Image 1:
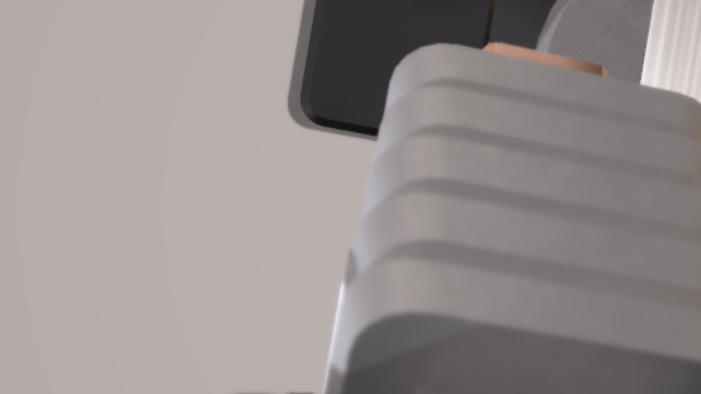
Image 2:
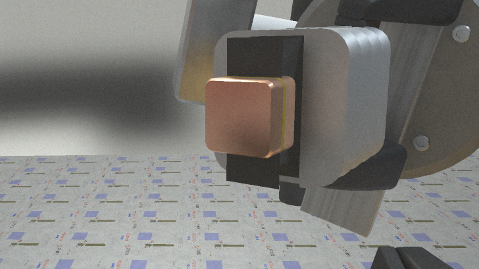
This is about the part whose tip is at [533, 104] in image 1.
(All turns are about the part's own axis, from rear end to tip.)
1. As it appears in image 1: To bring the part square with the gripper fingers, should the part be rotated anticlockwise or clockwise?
anticlockwise

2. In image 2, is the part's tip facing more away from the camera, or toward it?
toward

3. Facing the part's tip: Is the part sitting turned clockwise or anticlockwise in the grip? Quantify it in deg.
anticlockwise, 13.6 degrees
